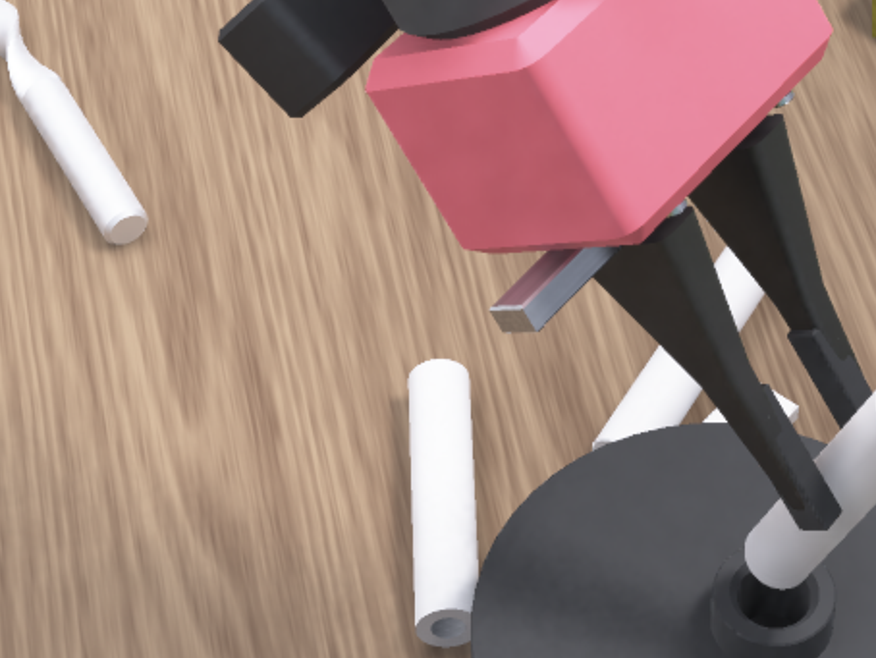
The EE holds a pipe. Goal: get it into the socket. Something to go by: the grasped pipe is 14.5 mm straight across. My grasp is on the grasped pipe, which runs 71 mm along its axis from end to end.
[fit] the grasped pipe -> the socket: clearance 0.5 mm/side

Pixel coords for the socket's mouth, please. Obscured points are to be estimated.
(774, 592)

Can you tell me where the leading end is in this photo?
(777, 555)

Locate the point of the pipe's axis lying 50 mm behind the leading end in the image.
(870, 454)

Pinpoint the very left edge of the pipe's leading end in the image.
(744, 547)

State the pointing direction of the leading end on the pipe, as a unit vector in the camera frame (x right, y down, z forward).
[-0.35, 0.55, 0.76]

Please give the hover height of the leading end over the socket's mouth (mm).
12 mm

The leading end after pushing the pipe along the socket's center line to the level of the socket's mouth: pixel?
(774, 590)

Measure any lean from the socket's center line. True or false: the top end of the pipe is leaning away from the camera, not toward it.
False

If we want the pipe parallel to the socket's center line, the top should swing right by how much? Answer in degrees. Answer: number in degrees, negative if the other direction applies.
-18.5

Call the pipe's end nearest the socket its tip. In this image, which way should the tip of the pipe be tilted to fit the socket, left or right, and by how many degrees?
Right, 18.5 degrees

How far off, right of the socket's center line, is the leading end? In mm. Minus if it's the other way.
0
